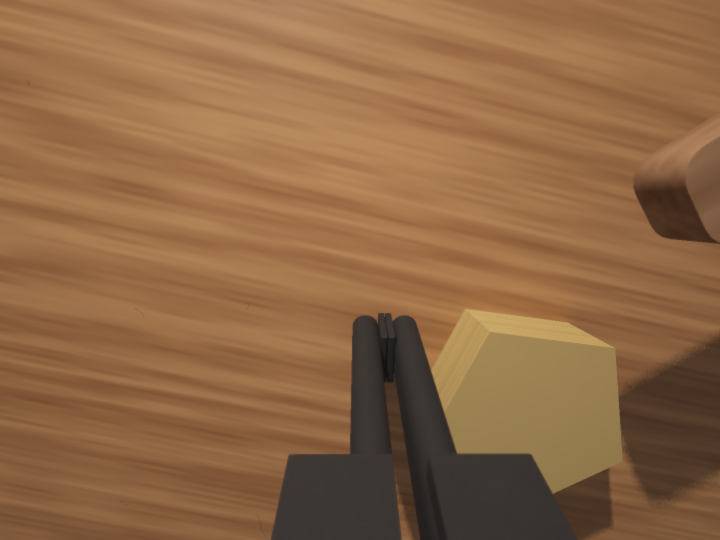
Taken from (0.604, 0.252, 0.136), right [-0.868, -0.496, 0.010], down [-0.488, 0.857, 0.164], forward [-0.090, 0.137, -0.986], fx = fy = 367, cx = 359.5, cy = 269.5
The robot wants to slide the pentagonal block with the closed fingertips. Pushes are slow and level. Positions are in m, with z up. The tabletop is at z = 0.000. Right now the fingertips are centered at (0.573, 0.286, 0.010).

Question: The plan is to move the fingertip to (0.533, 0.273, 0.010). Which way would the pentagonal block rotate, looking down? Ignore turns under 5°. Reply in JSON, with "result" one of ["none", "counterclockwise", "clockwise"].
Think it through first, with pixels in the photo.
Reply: The push goes from (383, 334) to (496, 356).
In the photo, it goes mostly right.
The center of mass is at (516, 399). Projected to the push's height, it's at (512, 394).
The push's line passes above the center of mass.
Pushing right, above the center of mass, turns it clockwise.
Answer: {"result": "clockwise"}
